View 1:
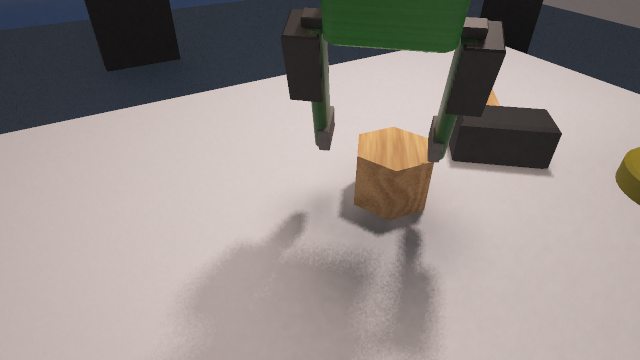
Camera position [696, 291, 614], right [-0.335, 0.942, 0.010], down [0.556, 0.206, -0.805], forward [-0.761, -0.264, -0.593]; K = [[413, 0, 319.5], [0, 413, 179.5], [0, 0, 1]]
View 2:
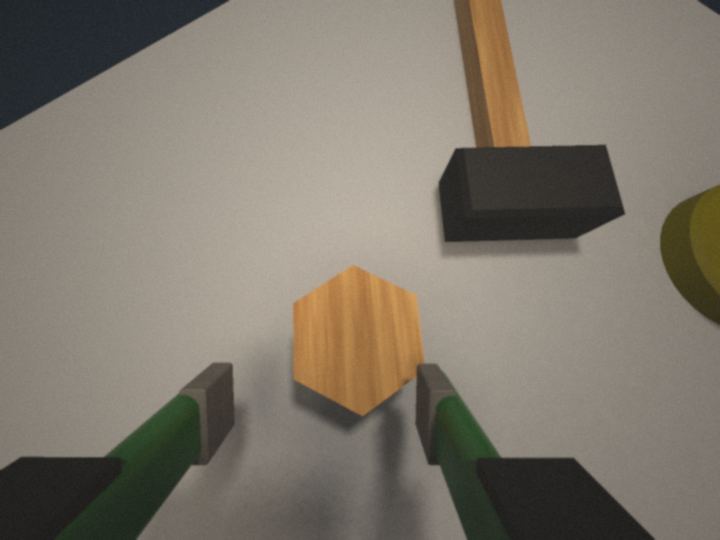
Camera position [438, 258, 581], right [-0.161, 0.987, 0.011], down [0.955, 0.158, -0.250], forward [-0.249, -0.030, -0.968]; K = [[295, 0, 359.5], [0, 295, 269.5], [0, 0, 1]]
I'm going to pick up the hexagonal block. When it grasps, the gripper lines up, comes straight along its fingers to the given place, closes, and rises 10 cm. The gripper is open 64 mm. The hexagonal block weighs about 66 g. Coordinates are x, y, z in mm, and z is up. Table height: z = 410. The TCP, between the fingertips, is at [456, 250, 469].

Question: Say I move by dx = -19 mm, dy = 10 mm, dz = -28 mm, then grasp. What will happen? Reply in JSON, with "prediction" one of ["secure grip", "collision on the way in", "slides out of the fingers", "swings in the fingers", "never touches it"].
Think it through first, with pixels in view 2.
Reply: Open fingertips: [290, 343] and [429, 344]
Their height above the table: 31 mm
Way in: clear.
The fingers overlap it by 18 mm from their tips.
Width at the pads: 54 mm
Once gripped, the pads press on it head-on.
Weight: about 66 g
Center of mass: [357, 337]
The pads can hold that.
Answer: {"prediction": "secure grip"}

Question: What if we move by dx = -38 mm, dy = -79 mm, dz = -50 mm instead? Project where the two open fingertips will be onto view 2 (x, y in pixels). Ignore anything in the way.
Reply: [149, 283] and [265, 284]
